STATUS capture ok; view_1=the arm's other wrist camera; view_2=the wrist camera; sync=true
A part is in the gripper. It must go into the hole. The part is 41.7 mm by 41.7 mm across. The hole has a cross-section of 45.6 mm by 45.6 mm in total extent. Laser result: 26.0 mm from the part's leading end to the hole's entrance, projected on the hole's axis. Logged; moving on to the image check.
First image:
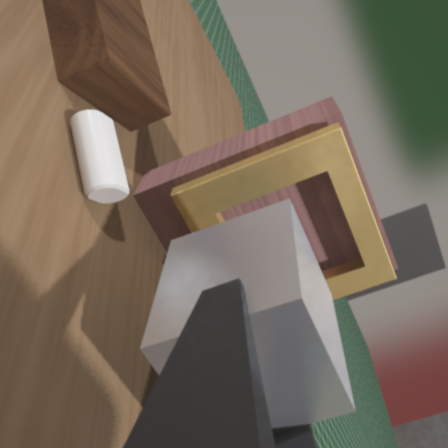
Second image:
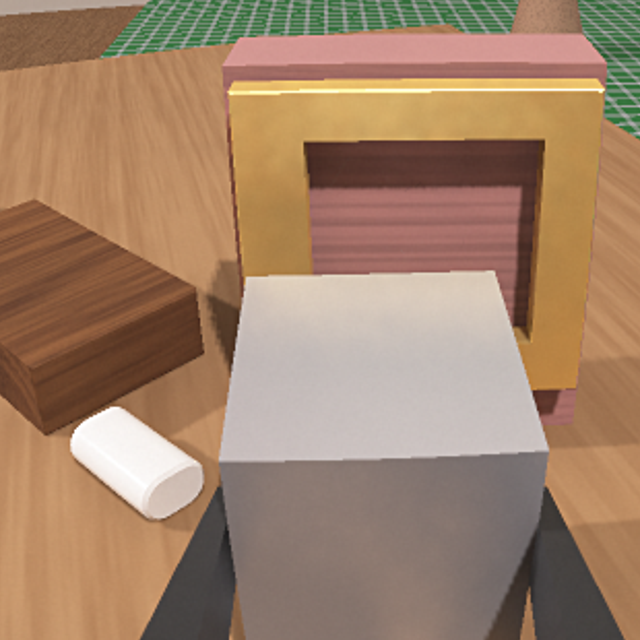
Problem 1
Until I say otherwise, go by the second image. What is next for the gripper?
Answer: Tilt the part's tail end 3° to the left, pivoting on its leading end. Move the part 10.6 mm to the right and 11.7 mm nearer to the camera. Then slide it straight in.
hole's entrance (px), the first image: (292, 240)
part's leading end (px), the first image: (253, 268)
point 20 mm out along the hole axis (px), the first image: (296, 270)
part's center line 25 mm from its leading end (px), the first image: (253, 320)
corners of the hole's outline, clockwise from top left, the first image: (215, 213), (327, 170), (365, 266), (261, 302)
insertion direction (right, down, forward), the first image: [0.00, -0.41, 0.91]
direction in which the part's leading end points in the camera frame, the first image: [0.00, -0.46, 0.89]
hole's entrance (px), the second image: (424, 248)
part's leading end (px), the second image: (371, 374)
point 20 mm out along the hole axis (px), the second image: (428, 299)
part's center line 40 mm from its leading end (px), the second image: (382, 536)
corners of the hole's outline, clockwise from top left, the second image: (303, 141), (545, 139), (531, 343), (314, 346)
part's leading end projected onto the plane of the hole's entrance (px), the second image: (372, 301)
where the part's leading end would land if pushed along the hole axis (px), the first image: (254, 230)
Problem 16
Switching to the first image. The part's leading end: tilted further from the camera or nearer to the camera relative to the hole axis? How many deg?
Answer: nearer, 3°
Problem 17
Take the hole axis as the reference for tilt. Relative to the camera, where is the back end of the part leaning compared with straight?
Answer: Away from the camera
